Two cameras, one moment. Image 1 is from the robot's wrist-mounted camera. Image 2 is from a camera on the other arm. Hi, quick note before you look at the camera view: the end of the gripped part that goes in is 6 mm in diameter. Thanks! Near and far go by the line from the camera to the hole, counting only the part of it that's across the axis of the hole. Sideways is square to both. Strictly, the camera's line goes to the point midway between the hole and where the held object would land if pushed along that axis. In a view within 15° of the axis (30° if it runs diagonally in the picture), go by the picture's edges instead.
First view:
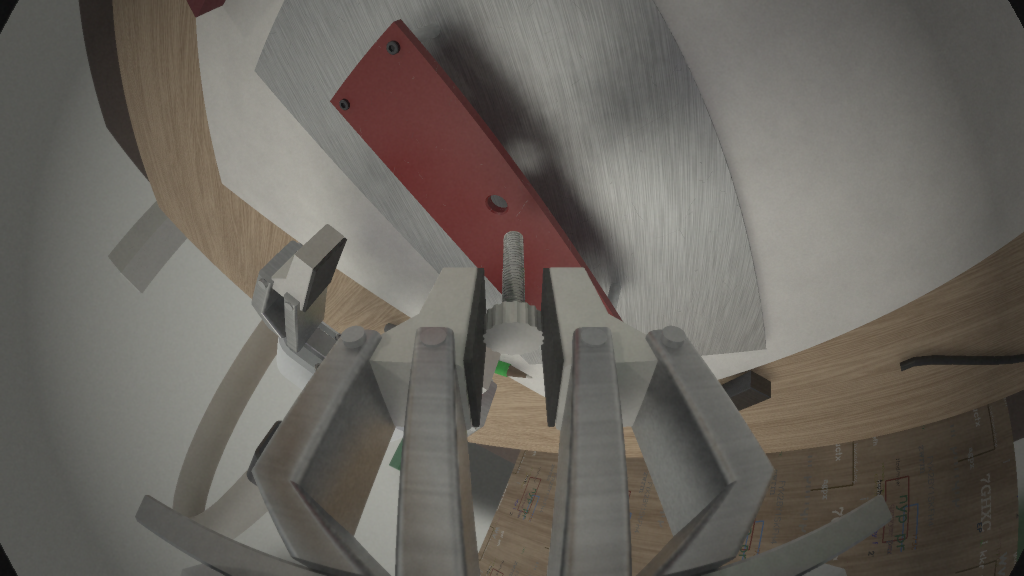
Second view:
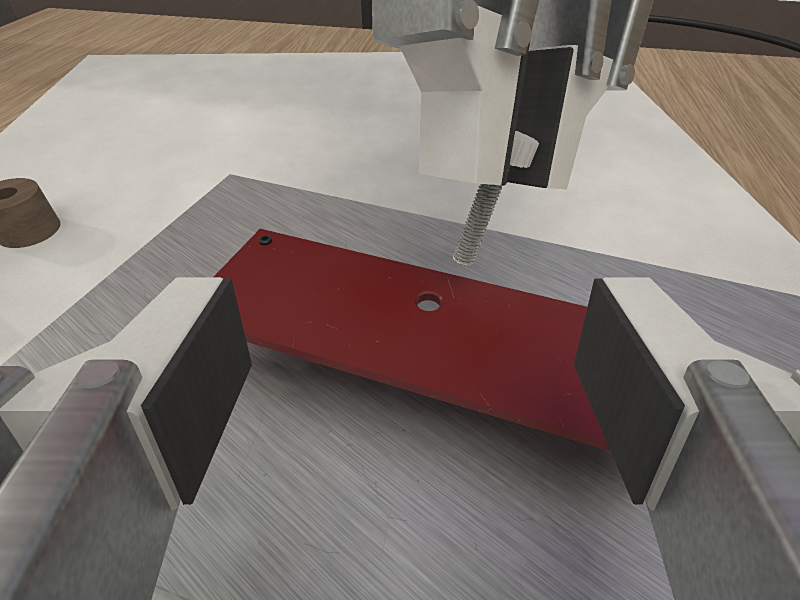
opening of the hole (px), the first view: (496, 204)
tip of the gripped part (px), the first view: (513, 238)
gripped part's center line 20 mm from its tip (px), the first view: (513, 289)
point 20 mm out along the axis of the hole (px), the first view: (470, 246)
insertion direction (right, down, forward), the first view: [0.35, -0.74, 0.57]
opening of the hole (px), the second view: (428, 300)
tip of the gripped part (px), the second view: (462, 260)
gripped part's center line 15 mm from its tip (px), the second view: (481, 210)
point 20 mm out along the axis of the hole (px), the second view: (431, 245)
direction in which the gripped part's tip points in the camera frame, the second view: [-0.28, 0.82, 0.49]
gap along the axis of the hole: 11 mm
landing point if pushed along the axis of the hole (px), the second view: (459, 290)
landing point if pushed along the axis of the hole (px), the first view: (526, 214)
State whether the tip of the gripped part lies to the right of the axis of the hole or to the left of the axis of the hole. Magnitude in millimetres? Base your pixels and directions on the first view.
10 mm right
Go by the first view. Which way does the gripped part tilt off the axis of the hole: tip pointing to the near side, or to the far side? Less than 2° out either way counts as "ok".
far side
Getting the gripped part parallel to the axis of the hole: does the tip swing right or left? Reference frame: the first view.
right
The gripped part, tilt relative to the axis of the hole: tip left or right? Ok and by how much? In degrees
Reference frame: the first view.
17° left
